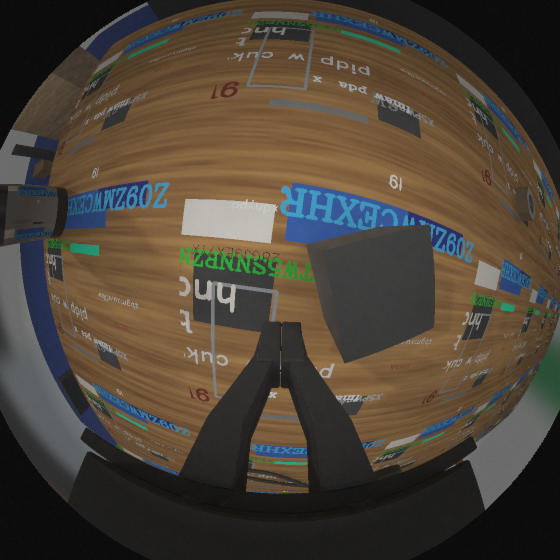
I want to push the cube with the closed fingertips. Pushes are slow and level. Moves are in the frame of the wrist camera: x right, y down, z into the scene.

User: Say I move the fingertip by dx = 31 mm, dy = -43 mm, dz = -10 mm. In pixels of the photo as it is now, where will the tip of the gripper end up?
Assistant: [350, 246]

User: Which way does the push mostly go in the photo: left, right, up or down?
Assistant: up

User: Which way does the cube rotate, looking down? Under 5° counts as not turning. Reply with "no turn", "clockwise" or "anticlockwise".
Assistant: clockwise

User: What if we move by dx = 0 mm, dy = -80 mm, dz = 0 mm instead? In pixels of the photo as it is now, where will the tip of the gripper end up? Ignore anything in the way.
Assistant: [281, 179]
